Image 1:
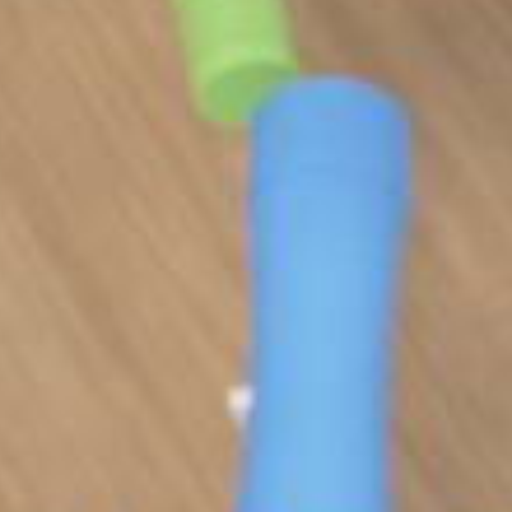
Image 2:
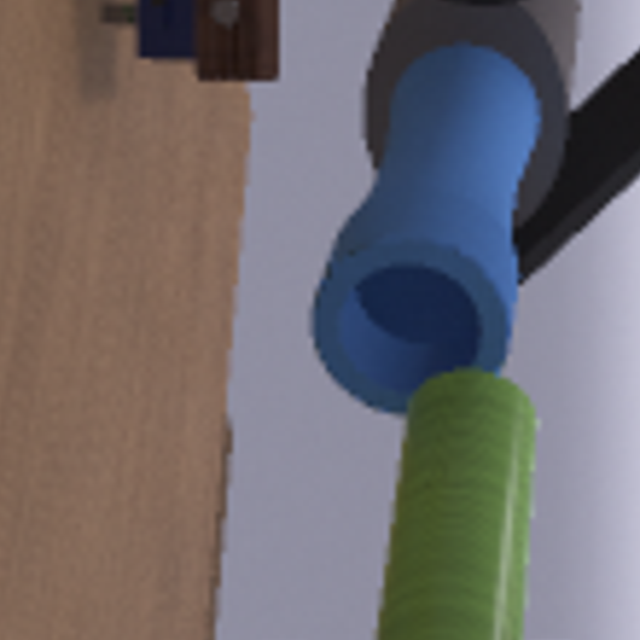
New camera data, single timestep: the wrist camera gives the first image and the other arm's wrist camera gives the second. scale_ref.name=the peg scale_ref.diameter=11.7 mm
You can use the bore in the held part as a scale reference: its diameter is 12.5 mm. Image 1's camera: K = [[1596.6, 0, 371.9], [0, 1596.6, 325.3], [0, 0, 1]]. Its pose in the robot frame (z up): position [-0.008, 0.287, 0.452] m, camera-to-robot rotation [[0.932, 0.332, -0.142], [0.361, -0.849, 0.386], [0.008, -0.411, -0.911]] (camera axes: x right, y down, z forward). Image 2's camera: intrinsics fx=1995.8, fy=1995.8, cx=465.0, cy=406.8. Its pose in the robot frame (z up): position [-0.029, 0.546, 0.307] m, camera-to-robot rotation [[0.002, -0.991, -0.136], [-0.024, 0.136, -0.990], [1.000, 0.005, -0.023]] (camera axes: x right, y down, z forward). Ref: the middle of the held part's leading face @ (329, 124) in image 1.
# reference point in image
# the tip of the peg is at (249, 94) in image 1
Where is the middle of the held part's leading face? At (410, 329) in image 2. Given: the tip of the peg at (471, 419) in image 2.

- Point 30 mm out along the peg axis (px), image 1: (306, 332)
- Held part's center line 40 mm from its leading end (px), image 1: (314, 452)
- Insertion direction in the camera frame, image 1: [-0.22, -0.87, 0.44]
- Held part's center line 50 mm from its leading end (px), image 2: (460, 134)
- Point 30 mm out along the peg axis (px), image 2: (491, 217)
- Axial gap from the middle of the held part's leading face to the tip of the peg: 0.2 cm
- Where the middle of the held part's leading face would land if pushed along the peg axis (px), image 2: (408, 346)
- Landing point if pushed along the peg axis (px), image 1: (324, 108)
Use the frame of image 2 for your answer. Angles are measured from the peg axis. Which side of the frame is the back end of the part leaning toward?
Right
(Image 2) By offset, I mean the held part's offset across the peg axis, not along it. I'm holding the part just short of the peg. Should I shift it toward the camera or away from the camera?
I should shift it away from the camera.
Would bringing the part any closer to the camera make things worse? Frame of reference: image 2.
Yes
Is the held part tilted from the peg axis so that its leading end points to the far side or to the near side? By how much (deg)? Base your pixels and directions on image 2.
Near side, 14.1°
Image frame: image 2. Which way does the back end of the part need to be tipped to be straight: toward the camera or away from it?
The back end needs to be tipped toward the camera.
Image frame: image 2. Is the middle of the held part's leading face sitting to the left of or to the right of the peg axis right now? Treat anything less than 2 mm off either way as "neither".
Left
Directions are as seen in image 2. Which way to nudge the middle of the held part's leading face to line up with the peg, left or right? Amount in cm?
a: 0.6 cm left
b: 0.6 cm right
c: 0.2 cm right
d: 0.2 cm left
b
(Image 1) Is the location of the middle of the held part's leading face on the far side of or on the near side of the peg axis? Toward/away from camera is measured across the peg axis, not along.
Far side
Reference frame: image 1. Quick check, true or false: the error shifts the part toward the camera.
False
